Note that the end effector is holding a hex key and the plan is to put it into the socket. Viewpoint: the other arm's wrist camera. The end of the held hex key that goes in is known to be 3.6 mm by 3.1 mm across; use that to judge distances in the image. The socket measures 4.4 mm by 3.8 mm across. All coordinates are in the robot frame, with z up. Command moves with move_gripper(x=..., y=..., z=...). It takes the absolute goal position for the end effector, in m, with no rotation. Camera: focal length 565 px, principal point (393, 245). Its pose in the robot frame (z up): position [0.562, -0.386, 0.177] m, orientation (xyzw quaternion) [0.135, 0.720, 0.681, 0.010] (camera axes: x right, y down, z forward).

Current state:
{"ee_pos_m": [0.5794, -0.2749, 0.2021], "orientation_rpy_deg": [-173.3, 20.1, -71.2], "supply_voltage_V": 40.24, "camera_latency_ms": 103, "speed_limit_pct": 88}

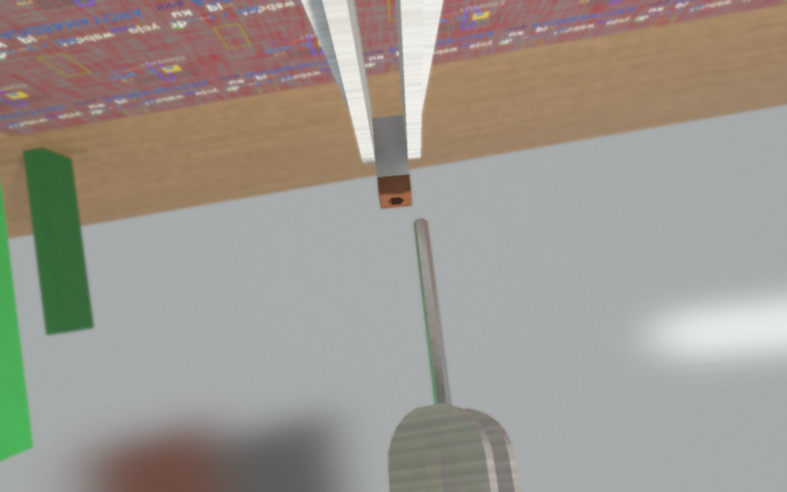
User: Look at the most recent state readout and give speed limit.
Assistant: 88%

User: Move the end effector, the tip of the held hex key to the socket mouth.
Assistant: move_gripper(x=0.5857, y=-0.2686, z=0.1950)

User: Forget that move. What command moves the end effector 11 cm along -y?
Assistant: move_gripper(x=0.5794, y=-0.3849, z=0.2021)
